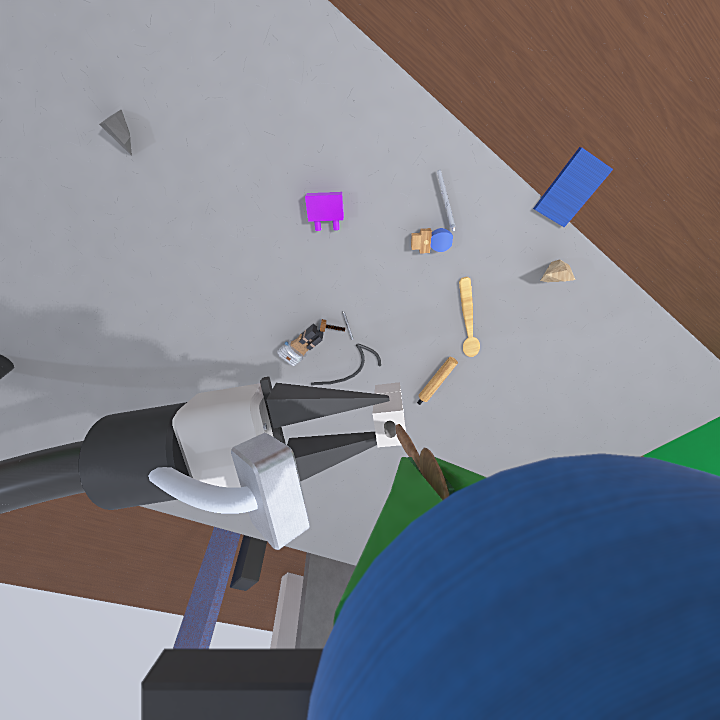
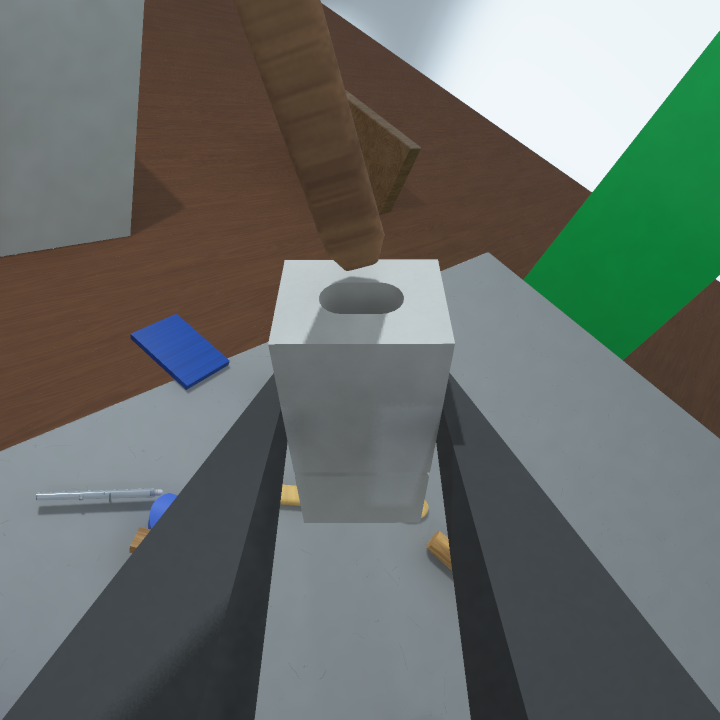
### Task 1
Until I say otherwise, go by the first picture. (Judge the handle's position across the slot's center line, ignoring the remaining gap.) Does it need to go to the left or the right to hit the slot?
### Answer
left
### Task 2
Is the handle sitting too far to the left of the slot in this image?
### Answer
No
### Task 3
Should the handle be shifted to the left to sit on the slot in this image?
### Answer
Yes
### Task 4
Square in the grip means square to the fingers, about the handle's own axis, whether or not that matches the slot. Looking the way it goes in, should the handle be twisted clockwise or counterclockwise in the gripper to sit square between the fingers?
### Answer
It should be twisted clockwise in the gripper.
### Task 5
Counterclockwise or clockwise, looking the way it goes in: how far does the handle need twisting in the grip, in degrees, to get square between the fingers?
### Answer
clockwise, 8 degrees
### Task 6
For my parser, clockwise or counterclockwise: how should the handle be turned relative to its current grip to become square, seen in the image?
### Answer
clockwise
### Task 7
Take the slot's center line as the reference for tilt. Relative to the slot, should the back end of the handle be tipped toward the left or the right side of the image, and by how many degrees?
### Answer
Toward the left side, 6 degrees
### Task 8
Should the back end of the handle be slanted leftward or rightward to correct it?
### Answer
It should be slanted leftward.
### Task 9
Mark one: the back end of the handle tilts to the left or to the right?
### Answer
right
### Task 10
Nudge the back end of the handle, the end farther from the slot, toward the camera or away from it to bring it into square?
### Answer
Away from it
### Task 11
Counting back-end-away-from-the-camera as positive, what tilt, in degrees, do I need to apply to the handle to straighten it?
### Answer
17 degrees
